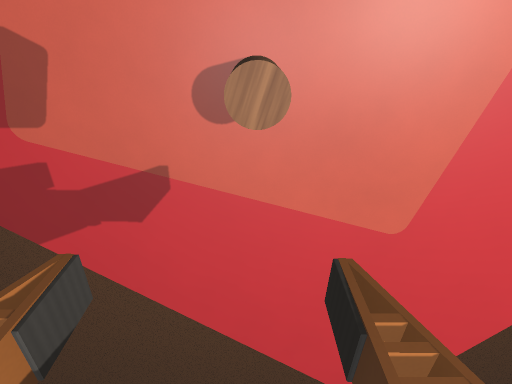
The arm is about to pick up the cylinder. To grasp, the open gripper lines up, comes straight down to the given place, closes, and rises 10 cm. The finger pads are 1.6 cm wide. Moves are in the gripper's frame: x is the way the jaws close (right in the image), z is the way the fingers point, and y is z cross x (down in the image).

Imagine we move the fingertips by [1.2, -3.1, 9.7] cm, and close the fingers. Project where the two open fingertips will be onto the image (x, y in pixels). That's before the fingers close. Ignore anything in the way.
[191, 93] and [316, 97]

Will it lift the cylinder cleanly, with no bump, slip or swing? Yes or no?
Yes
